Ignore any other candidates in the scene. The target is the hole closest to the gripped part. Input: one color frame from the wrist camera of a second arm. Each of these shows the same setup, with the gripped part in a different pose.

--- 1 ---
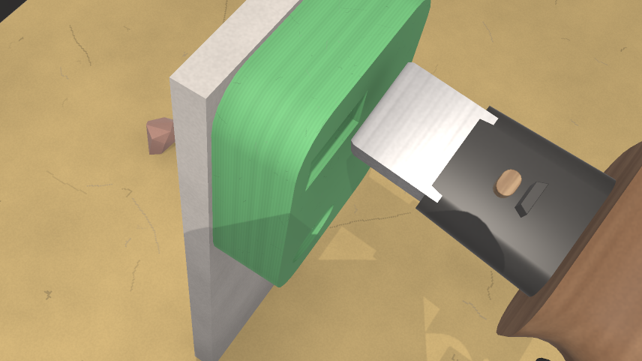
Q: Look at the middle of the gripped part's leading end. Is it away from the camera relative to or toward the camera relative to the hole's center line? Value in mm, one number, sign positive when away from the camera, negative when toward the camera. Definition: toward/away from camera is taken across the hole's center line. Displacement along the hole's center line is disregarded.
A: +6.1
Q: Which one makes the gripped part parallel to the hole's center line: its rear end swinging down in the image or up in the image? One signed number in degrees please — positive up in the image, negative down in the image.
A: +5
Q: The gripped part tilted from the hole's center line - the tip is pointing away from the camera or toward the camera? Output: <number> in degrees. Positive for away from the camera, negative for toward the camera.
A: -3
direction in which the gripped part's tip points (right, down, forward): [-0.80, -0.58, 0.16]

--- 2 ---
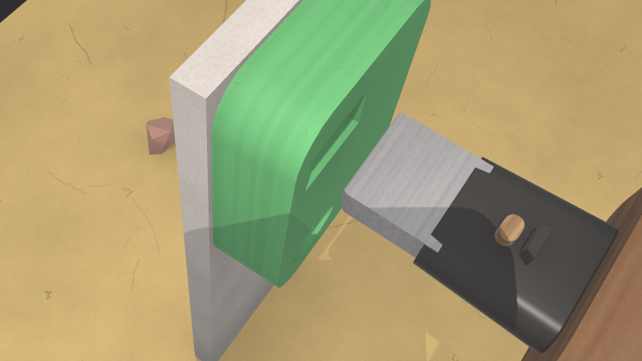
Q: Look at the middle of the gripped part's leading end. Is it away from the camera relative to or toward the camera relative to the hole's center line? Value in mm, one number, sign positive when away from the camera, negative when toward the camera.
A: +0.4
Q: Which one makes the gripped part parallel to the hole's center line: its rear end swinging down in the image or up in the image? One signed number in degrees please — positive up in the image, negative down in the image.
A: +2
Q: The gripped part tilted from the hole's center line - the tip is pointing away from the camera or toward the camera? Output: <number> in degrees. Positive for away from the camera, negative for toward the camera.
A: 0
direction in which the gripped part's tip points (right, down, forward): [-0.82, -0.53, 0.22]

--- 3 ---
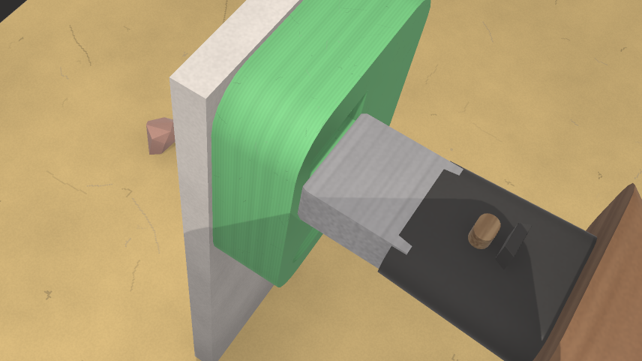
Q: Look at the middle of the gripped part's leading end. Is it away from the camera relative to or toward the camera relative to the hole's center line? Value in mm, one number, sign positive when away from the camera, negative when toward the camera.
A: -14.0
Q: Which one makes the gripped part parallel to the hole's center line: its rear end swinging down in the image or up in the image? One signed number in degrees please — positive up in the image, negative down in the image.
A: +1
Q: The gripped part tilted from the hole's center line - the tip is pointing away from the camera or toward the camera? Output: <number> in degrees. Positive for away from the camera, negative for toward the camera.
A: +1
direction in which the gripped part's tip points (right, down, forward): [-0.82, -0.52, 0.23]

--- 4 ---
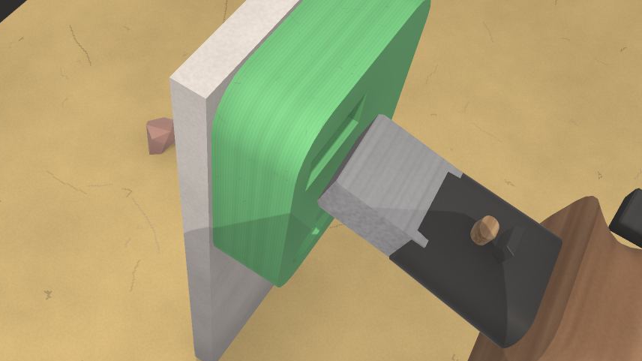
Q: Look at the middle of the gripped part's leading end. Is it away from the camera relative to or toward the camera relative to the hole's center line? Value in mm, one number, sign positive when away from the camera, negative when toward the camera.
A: -0.3
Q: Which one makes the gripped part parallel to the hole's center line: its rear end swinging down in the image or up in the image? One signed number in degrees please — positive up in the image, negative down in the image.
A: +6
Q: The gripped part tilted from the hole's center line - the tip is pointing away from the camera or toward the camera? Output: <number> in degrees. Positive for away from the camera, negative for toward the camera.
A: -15
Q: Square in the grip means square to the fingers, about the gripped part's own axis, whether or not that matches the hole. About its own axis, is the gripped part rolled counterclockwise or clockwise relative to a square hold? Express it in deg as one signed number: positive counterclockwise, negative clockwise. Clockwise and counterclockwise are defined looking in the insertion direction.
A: -20
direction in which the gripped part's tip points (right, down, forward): [-0.81, -0.59, -0.04]

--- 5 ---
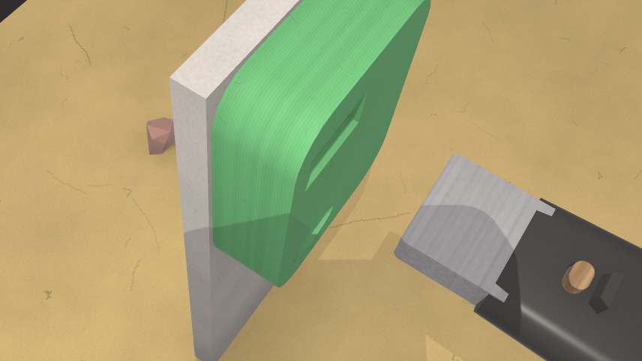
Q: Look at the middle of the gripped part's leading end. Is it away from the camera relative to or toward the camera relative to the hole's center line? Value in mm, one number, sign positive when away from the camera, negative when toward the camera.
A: -3.5
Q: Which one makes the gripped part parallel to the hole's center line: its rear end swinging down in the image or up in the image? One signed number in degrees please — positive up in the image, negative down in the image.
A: 0
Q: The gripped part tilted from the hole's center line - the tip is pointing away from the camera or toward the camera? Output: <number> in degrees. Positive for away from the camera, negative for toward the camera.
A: -2
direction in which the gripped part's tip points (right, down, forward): [-0.84, -0.51, 0.19]
